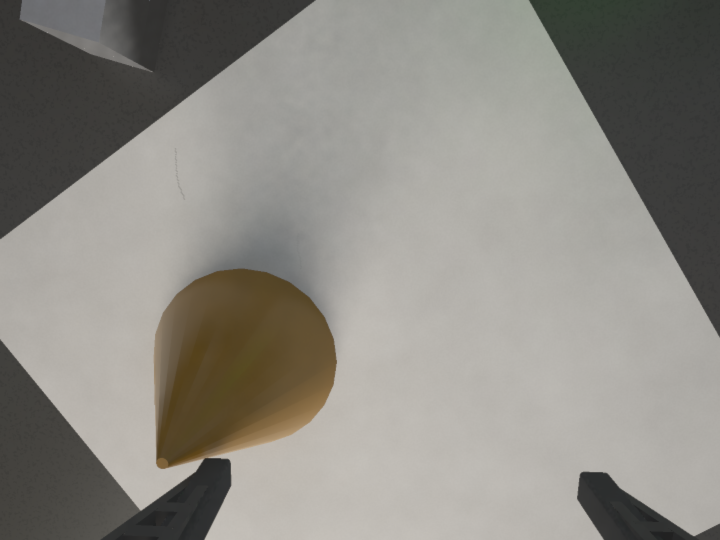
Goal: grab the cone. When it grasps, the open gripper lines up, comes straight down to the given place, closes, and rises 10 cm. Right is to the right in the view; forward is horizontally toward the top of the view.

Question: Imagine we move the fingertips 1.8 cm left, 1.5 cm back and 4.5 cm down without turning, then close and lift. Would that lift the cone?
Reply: No
